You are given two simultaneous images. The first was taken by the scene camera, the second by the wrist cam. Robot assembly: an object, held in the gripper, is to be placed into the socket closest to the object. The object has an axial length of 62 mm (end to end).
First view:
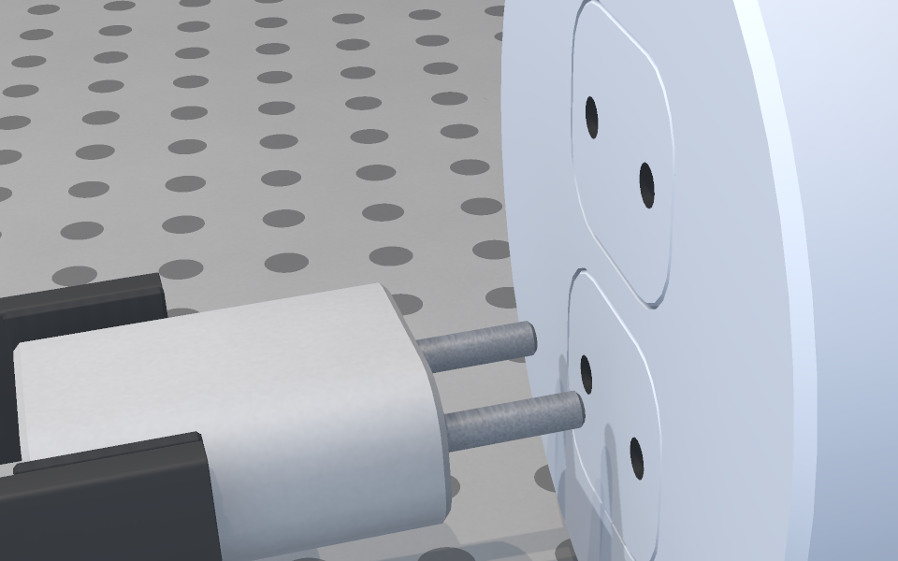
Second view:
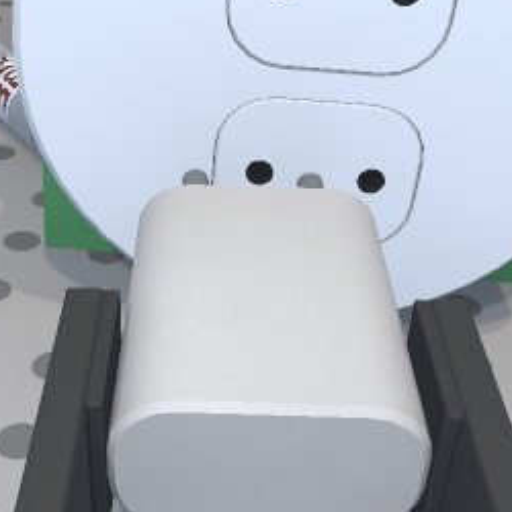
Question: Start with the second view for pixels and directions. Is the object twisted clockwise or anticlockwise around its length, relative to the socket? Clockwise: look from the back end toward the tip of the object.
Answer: anticlockwise

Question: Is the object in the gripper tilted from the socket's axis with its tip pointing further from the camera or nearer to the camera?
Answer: nearer

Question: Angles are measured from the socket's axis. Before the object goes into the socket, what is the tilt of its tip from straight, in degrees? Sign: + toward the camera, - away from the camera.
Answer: +2°

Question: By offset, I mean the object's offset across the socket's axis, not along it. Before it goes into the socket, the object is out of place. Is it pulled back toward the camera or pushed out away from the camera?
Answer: Pulled back

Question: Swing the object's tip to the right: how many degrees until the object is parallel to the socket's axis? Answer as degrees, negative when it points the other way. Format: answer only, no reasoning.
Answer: 1
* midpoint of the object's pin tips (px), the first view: (556,371)
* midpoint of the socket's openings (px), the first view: (610,415)
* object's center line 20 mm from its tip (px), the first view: (393,401)
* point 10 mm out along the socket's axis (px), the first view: (526,426)
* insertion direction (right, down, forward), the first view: [0.97, -0.12, 0.19]
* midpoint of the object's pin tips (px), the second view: (252,180)
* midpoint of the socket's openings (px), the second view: (315,177)
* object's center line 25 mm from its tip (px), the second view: (257,270)
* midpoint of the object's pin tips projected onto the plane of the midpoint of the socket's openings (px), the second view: (252,171)
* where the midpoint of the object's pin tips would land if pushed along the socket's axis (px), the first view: (583,367)

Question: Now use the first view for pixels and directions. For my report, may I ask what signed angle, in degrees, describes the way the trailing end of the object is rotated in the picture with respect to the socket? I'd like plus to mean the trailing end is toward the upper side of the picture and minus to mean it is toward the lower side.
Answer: -3°

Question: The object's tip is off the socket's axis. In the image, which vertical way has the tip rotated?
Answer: Up
